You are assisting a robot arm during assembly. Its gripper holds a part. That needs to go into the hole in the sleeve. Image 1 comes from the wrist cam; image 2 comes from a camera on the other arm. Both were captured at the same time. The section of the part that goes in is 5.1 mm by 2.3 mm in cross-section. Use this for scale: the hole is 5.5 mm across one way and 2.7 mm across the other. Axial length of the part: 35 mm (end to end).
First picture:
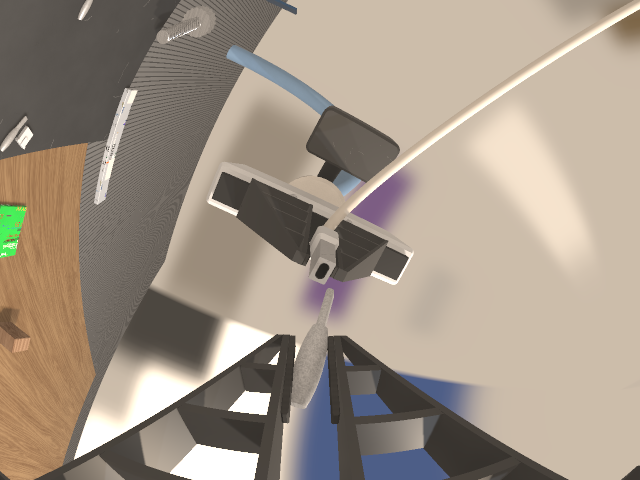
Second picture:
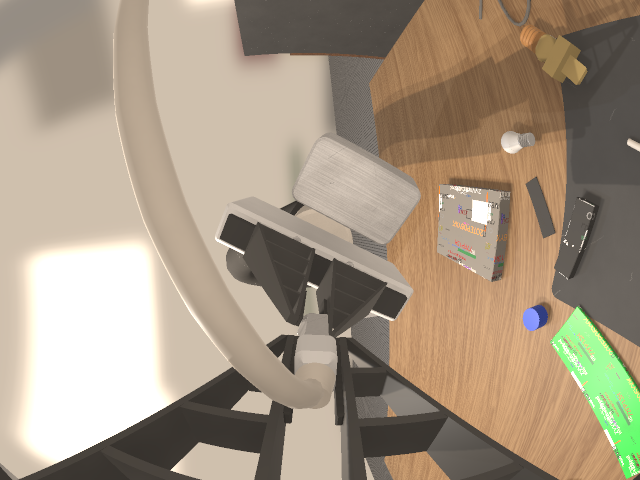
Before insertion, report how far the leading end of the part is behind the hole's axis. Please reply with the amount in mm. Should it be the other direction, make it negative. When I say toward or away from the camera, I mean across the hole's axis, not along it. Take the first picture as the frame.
4.8
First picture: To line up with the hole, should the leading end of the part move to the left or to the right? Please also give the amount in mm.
2.5 mm left
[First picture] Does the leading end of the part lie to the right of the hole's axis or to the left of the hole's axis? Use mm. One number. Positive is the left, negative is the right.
-2.5
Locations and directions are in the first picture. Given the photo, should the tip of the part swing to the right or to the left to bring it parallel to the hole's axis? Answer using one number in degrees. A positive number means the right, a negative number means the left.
-13
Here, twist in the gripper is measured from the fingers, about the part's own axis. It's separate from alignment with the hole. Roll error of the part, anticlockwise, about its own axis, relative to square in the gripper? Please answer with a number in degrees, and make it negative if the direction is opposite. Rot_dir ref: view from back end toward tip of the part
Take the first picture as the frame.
3
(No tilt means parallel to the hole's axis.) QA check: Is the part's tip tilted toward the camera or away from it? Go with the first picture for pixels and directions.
The tip is tilted 17° toward the camera.
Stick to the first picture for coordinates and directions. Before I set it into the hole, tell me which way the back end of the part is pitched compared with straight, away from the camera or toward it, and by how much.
Away from the camera by 17°
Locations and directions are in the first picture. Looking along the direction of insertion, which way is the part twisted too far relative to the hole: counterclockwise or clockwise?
counterclockwise
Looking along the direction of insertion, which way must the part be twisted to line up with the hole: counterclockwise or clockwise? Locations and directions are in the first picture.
clockwise
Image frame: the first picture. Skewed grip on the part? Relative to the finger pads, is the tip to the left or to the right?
right
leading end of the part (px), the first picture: (330, 293)
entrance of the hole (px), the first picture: (322, 271)
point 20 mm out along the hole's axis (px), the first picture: (320, 313)
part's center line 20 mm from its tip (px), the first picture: (312, 352)
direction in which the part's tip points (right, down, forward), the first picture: [0.24, -0.63, 0.74]
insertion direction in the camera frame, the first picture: [0.03, -0.40, 0.92]
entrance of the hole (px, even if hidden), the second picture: (317, 327)
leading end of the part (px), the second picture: (302, 328)
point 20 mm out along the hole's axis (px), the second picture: (318, 302)
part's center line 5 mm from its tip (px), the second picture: (304, 327)
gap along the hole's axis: 4.9 mm
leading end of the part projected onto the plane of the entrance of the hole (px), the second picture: (301, 336)
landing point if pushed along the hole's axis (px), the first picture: (330, 284)
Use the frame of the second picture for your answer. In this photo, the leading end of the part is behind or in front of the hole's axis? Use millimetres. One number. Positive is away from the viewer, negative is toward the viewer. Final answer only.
3.5
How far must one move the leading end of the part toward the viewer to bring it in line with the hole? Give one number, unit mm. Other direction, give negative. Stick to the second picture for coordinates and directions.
3.5
